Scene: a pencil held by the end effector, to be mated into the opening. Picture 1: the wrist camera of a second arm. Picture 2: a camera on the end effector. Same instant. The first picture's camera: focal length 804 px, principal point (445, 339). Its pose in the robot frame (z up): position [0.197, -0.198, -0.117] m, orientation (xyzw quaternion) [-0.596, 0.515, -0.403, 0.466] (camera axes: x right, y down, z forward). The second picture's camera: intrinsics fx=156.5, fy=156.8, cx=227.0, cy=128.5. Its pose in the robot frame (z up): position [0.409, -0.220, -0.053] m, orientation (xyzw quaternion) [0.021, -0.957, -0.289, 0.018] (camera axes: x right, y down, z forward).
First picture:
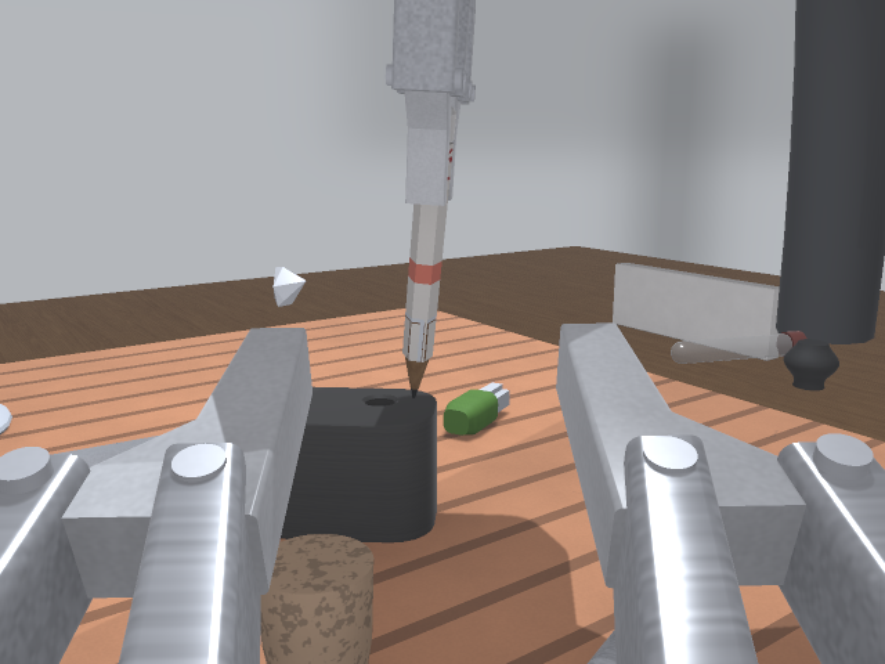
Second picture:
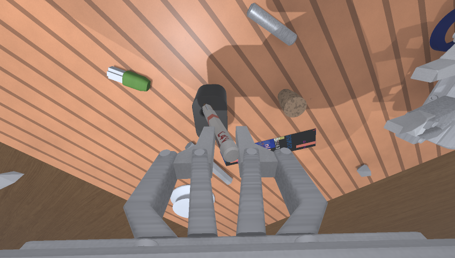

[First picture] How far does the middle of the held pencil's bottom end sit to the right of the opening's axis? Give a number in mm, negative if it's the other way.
10
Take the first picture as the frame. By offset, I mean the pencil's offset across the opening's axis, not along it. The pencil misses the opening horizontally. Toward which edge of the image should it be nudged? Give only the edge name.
left
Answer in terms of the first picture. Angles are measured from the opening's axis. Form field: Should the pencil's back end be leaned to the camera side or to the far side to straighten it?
The back end should be leaned 16° to the far side.
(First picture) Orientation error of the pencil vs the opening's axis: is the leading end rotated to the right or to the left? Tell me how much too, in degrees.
Left, 4 degrees
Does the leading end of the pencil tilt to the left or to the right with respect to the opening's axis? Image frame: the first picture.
Left
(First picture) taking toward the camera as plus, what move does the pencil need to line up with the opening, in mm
-2 mm
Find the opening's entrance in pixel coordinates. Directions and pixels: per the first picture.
(380, 400)
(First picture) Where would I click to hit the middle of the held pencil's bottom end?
(413, 397)
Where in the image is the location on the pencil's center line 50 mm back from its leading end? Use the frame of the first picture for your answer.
(427, 245)
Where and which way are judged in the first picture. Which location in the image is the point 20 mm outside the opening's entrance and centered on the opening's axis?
(378, 336)
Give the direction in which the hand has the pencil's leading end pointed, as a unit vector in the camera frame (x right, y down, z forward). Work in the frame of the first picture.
[-0.09, 0.86, 0.49]
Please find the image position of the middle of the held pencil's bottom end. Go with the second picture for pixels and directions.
(204, 103)
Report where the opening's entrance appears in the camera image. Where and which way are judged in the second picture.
(205, 112)
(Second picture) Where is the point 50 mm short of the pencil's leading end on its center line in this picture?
(215, 124)
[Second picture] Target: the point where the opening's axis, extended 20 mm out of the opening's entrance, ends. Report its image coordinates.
(202, 123)
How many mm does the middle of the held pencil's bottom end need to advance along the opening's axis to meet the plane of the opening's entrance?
1 mm
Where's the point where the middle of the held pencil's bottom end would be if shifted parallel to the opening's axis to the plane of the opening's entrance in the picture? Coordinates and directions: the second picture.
(204, 103)
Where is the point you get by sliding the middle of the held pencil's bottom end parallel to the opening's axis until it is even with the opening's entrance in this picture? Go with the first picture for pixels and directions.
(413, 401)
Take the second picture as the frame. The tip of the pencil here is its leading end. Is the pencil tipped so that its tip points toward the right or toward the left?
Its tip points toward the left.
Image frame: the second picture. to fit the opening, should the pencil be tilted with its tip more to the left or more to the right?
right
